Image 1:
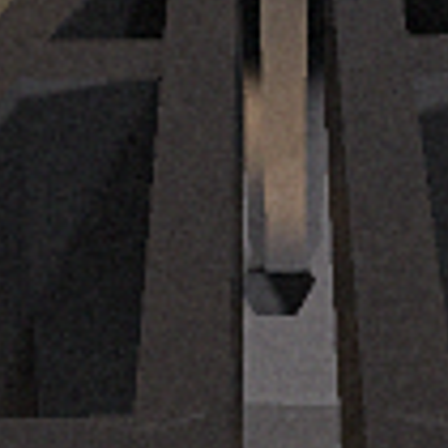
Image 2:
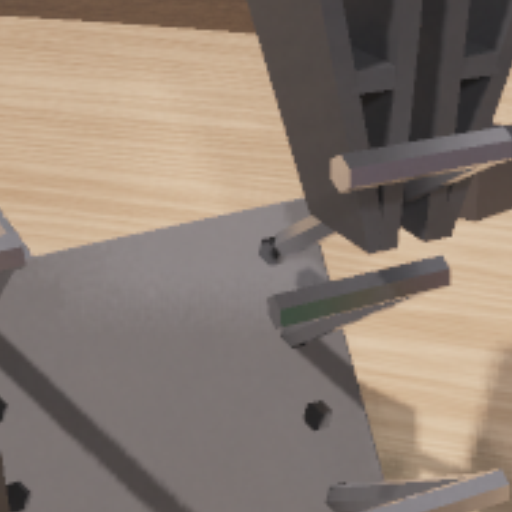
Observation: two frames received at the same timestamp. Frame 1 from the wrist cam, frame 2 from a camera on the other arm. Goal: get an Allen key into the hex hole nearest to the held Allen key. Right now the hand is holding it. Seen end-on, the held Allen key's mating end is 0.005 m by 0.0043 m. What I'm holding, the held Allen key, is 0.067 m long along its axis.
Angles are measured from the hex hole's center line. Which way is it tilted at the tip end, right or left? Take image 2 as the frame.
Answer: left
